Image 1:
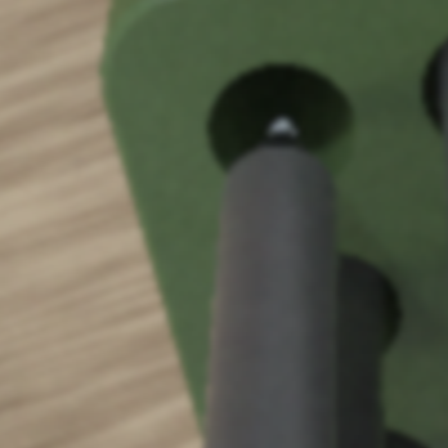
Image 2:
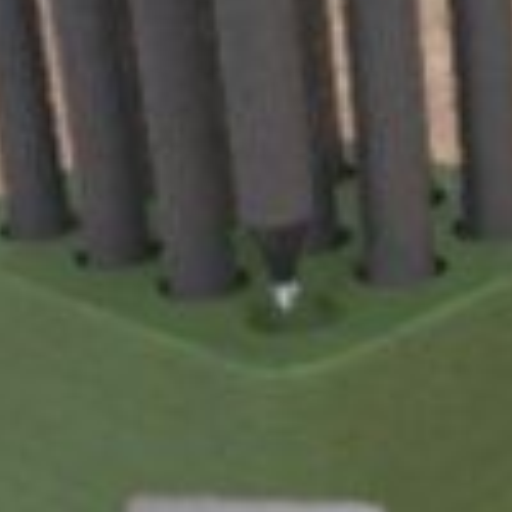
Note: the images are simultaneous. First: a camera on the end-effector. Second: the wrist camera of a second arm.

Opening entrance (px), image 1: [282, 130]
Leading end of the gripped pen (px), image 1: [283, 126]
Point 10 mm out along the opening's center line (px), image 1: [278, 201]
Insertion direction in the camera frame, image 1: [0.00, -0.54, 0.84]
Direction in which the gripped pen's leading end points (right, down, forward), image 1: [0.00, -0.54, 0.84]
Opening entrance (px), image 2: [296, 315]
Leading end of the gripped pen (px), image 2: [286, 306]
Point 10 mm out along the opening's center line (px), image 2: [286, 223]
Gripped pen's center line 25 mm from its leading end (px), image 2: [261, 68]
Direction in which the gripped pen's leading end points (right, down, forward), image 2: [0.09, 0.91, 0.41]
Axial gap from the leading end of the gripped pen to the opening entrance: 1 mm
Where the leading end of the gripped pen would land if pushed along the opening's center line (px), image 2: [287, 317]
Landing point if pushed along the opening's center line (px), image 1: [283, 117]
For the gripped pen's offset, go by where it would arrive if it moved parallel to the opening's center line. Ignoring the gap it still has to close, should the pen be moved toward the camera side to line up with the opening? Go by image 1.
No
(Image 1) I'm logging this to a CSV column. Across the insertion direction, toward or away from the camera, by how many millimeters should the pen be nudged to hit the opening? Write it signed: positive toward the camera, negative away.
-1
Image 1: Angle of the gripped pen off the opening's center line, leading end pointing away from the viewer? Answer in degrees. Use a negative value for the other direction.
0
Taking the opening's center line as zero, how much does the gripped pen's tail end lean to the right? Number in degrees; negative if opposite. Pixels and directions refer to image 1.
0
